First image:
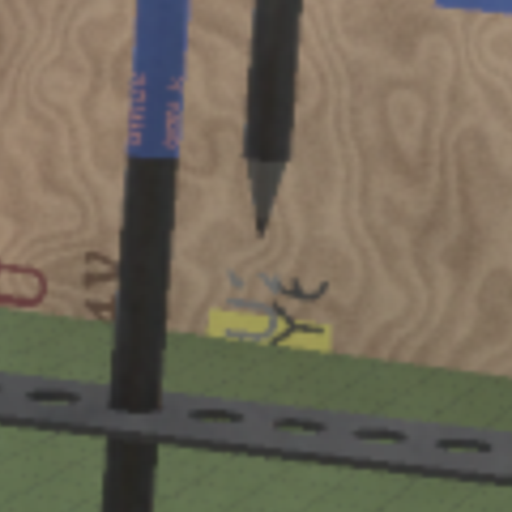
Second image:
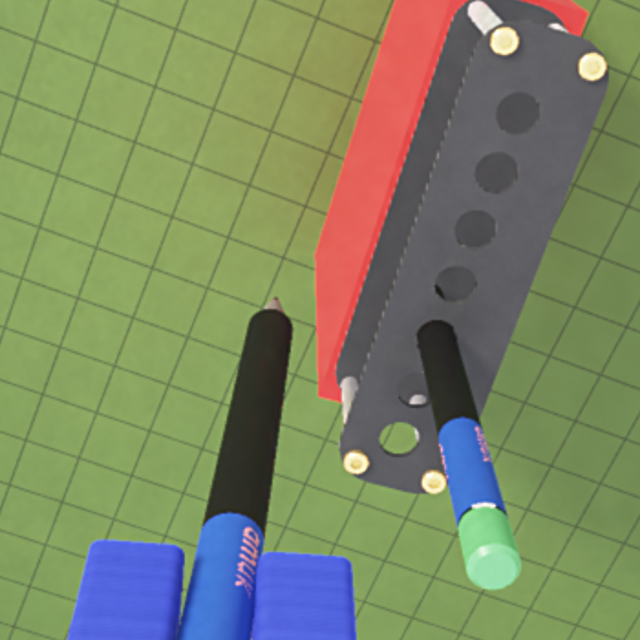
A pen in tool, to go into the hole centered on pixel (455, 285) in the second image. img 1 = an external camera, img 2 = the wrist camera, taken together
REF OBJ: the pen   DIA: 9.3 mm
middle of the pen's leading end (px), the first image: (260, 238)
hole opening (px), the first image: (215, 416)
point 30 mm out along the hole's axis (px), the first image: (228, 246)
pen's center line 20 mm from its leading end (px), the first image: (268, 132)
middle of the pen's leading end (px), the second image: (276, 298)
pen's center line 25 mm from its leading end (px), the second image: (266, 352)
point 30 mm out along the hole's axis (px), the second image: (474, 342)
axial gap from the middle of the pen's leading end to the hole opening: 24.5 mm
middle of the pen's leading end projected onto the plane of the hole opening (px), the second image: (278, 255)
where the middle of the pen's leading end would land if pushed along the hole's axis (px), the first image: (251, 365)

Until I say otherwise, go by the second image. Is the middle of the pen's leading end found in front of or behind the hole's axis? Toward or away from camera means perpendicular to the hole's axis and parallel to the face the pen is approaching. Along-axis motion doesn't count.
in front

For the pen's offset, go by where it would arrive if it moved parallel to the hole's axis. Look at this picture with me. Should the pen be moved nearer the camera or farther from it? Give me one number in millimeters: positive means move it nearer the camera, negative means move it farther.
-13.8 mm

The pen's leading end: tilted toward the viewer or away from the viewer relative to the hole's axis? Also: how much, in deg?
1 degree away

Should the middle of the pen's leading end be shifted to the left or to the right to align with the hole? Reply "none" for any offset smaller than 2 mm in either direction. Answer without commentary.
right

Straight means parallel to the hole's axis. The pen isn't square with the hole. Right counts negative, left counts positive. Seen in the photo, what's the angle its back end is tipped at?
3°

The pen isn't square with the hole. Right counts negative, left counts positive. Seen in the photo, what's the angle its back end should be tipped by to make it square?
-3°
